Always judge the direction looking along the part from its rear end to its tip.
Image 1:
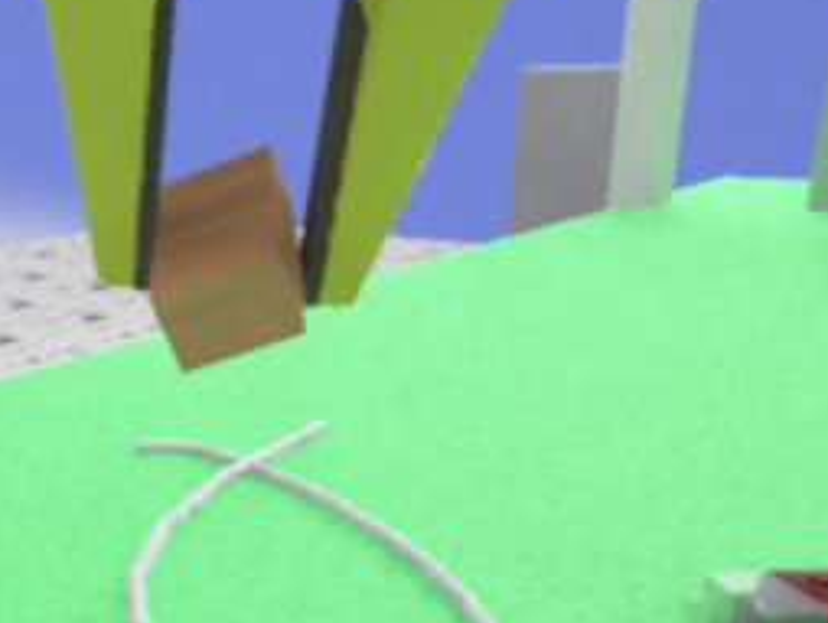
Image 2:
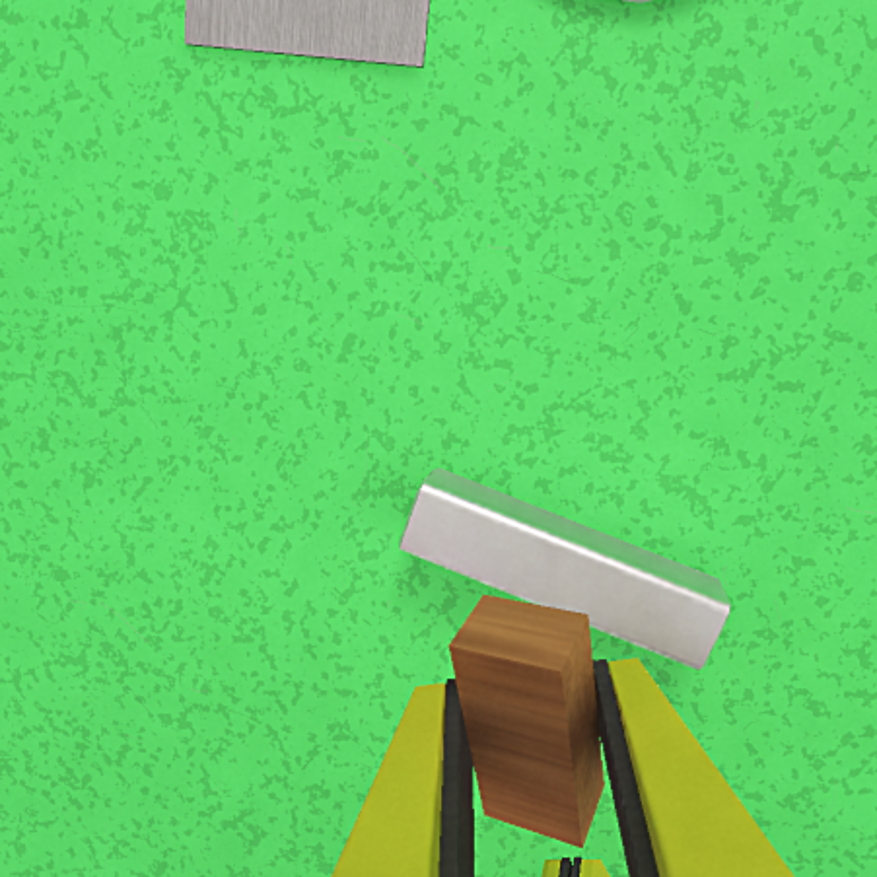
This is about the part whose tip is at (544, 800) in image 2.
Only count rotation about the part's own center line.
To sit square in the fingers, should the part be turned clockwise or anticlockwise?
Anticlockwise
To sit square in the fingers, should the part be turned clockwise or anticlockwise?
Anticlockwise
